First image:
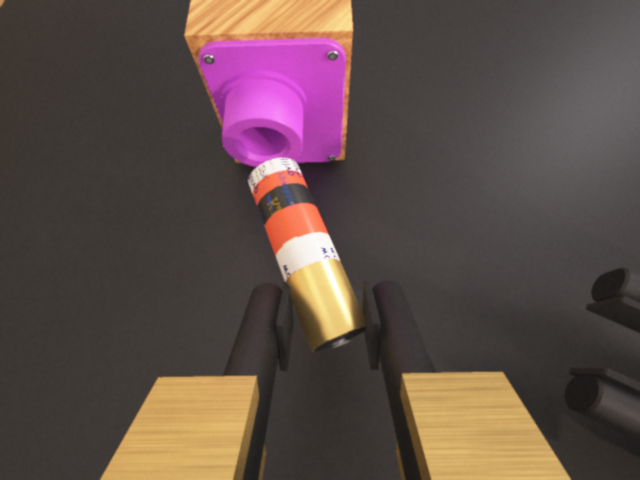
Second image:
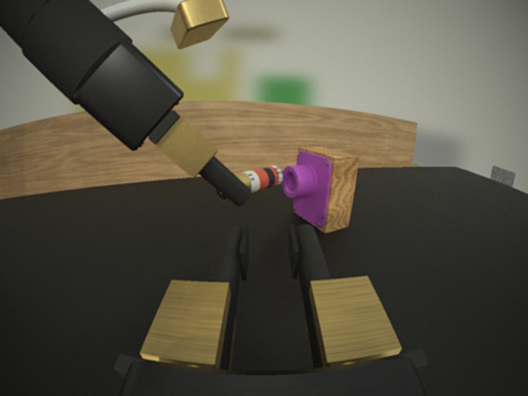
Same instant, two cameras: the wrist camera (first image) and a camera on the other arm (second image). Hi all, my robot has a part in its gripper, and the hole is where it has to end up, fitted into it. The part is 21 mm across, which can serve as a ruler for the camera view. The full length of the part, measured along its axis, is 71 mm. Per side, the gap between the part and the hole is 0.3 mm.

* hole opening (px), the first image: [262, 145]
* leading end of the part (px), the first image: [273, 174]
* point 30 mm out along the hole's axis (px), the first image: [259, 203]
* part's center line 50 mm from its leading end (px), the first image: [318, 286]
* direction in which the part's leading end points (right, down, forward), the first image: [-0.37, -0.85, 0.37]
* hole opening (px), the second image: [289, 182]
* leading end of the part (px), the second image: [275, 175]
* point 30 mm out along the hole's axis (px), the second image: [266, 184]
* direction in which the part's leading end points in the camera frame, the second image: [0.68, -0.23, 0.70]
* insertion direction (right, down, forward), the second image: [0.89, -0.13, 0.43]
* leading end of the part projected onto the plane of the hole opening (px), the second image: [293, 173]
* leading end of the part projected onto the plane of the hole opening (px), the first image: [275, 127]

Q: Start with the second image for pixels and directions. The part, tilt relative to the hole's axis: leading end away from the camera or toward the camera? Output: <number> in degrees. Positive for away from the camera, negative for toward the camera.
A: 20

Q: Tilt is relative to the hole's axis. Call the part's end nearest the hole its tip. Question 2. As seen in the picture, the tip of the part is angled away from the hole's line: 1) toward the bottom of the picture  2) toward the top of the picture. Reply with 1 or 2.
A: 2

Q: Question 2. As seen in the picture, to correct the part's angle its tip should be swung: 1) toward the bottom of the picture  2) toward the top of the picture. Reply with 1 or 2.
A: 1

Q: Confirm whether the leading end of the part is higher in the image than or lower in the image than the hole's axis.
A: higher

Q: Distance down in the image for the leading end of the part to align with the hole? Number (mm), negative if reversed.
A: 8.9

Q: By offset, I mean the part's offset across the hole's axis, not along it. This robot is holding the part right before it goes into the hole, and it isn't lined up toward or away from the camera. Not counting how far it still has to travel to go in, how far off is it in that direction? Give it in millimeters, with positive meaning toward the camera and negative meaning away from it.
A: +10.7 mm

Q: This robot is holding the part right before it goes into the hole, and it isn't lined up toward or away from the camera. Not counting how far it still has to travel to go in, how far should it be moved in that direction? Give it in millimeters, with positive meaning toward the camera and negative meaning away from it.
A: -10.7 mm
